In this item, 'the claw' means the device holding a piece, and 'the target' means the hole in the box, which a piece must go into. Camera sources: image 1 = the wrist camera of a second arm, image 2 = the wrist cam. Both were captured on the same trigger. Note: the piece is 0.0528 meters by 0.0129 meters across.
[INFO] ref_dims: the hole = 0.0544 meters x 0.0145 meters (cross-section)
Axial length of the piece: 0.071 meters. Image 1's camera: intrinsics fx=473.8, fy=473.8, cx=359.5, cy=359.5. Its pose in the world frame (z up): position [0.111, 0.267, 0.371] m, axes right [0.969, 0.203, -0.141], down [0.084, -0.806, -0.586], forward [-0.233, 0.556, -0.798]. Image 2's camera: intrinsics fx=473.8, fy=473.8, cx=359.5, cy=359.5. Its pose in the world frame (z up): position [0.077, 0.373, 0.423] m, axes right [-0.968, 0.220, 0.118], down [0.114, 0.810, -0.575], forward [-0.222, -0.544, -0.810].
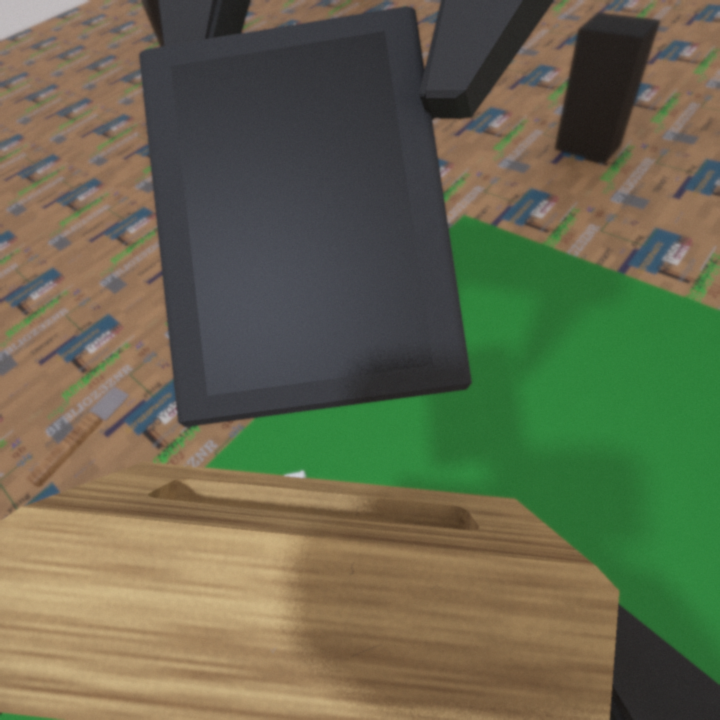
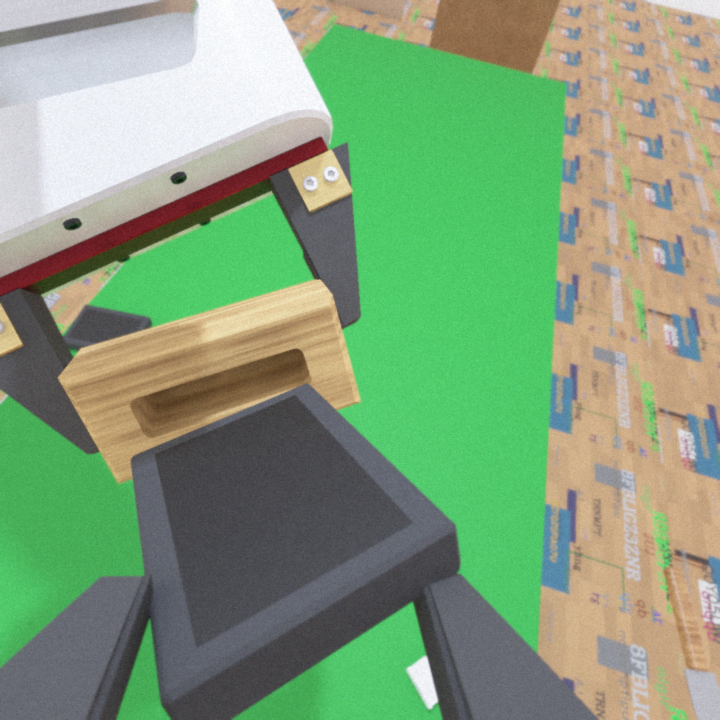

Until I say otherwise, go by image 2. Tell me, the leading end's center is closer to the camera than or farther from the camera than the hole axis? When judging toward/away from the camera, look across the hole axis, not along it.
farther
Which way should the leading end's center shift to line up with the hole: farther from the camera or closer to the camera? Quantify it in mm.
5.4 mm closer
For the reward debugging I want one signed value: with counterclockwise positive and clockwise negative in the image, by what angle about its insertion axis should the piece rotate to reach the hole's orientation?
2°
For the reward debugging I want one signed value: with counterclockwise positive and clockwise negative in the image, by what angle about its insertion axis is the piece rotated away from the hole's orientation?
-2°
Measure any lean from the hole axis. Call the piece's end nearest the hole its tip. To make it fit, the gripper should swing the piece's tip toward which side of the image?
Right
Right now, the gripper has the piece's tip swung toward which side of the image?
Left
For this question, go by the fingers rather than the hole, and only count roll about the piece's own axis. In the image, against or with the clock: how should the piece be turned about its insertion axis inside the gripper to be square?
with the clock
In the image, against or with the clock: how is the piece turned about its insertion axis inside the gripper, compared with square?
against the clock
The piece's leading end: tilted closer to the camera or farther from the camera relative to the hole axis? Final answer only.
farther
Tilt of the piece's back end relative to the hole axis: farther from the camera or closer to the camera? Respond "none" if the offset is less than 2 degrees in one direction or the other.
closer
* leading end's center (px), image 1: (327, 407)
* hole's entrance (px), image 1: (316, 502)
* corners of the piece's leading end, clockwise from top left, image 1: (183, 427), (205, 423), (457, 389), (467, 389)
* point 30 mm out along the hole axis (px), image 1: (332, 330)
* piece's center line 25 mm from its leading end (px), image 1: (310, 277)
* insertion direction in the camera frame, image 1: [-0.09, 0.99, -0.04]
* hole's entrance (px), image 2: (224, 393)
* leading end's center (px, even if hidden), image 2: (231, 433)
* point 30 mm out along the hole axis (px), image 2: (223, 443)
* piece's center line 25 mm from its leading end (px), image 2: (255, 479)
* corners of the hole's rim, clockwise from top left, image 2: (126, 401), (301, 346), (313, 385), (147, 440)
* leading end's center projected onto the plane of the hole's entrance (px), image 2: (231, 408)
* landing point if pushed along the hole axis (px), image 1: (318, 493)
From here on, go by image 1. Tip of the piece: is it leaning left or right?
Right.
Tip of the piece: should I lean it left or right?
Left.
